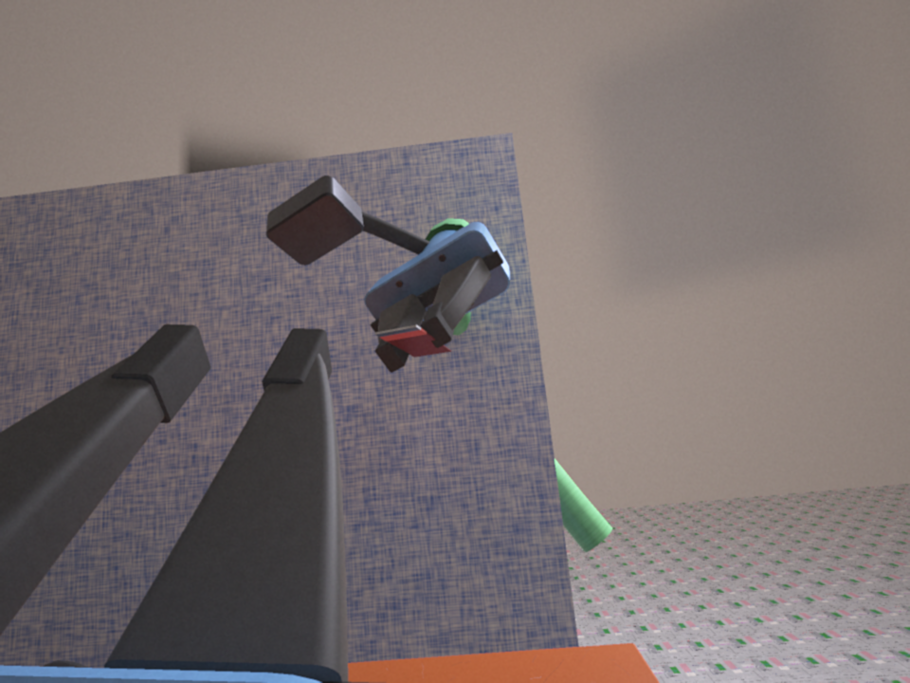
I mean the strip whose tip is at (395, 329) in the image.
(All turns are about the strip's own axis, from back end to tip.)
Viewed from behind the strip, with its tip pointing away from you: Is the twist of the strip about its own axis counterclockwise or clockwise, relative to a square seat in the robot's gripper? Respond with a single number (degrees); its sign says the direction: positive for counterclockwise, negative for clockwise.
18
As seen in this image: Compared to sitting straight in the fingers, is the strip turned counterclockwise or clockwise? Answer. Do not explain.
Clockwise
